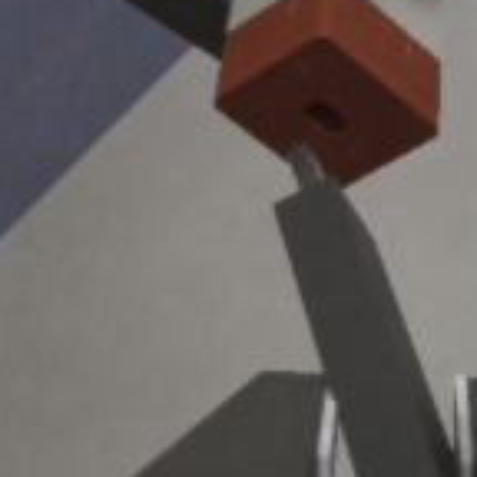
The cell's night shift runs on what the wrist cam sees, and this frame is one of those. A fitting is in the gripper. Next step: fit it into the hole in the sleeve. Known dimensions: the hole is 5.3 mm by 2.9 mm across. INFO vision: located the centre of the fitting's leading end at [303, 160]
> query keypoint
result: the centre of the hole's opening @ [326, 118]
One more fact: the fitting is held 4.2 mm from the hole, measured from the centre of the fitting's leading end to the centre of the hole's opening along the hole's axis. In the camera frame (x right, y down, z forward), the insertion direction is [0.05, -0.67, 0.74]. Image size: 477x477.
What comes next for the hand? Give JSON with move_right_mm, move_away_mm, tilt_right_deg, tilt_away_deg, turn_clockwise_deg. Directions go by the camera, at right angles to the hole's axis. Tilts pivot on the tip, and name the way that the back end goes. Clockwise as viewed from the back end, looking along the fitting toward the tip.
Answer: {"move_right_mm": 1.9, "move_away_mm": -2.3, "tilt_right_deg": -18, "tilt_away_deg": 6, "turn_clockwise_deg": -20}
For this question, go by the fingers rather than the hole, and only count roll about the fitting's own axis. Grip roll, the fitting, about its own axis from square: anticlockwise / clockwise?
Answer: anticlockwise
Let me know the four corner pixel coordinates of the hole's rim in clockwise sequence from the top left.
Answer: [299, 110], [319, 99], [353, 126], [333, 137]
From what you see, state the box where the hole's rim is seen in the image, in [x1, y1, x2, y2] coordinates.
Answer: [299, 99, 353, 137]
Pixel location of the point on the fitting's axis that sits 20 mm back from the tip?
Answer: [350, 299]
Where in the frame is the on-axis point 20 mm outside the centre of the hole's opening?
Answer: [310, 267]
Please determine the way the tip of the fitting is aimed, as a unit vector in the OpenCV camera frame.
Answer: [-0.27, -0.59, 0.76]
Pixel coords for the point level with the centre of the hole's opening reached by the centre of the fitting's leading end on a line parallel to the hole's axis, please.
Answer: [306, 130]
